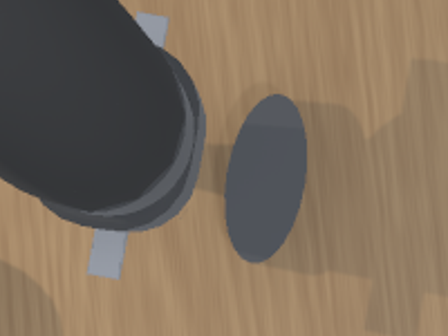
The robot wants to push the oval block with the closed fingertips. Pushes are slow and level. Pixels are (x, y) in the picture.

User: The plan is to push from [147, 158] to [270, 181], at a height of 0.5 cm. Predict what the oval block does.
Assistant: It slides along with almost no turn.
